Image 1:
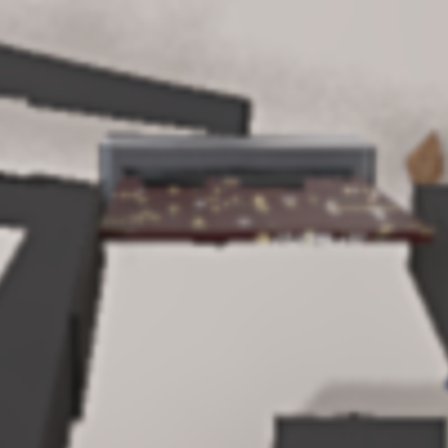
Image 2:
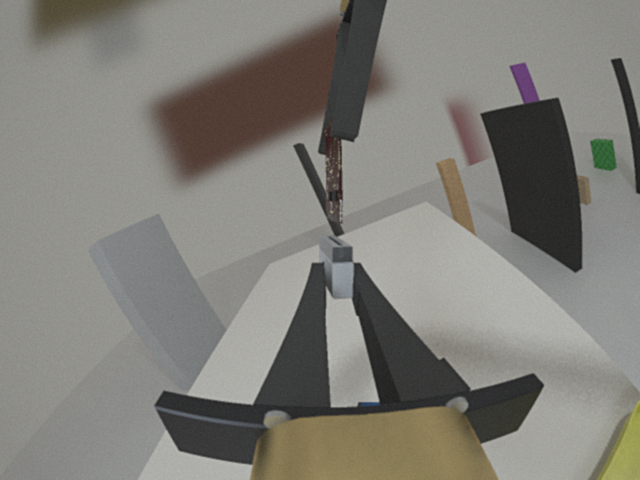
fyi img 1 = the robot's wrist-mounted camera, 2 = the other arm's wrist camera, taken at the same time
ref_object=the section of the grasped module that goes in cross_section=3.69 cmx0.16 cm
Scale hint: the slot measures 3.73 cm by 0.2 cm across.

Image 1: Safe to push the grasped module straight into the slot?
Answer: Yes. It's lined up and straight, so guide it straight in.
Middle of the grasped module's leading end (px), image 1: (242, 182)
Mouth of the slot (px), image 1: (238, 174)
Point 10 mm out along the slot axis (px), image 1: (242, 182)
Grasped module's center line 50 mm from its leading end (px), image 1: (265, 233)
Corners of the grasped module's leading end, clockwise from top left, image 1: (121, 176), (362, 177), (361, 187), (121, 186)
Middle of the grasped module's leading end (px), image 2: (333, 220)
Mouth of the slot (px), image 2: (333, 240)
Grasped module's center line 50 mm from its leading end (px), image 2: (332, 126)
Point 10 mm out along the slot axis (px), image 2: (333, 221)
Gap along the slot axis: 10.1 mm
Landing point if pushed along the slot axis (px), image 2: (333, 240)
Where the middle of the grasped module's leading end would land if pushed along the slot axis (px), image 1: (238, 174)
